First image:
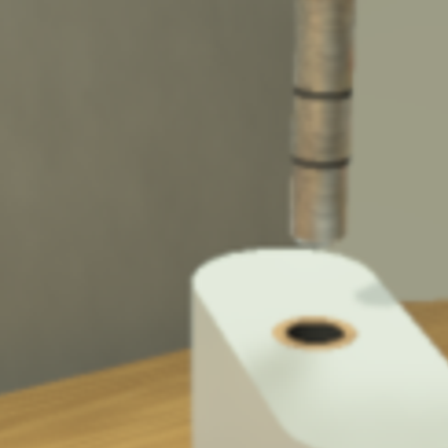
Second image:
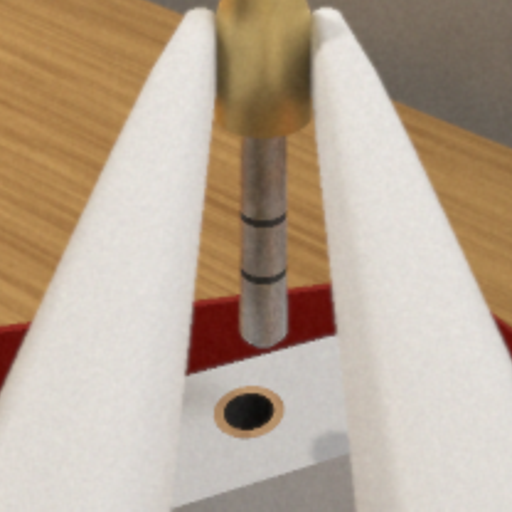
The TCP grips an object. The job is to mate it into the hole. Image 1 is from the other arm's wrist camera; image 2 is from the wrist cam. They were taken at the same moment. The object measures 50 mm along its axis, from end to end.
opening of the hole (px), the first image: [314, 333]
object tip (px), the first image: [317, 241]
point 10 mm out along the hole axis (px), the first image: [317, 249]
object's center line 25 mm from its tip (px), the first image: [325, 14]
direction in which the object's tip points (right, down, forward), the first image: [-0.03, 0.91, 0.41]
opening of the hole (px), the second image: [248, 411]
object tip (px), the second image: [263, 336]
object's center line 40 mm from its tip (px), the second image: [263, 40]
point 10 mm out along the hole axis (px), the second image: [244, 337]
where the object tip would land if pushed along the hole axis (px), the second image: [267, 410]
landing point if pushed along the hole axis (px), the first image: [315, 324]
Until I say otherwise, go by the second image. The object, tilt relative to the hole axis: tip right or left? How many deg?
left, 4 deg
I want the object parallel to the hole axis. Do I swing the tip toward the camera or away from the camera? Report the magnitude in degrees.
toward, 1 deg
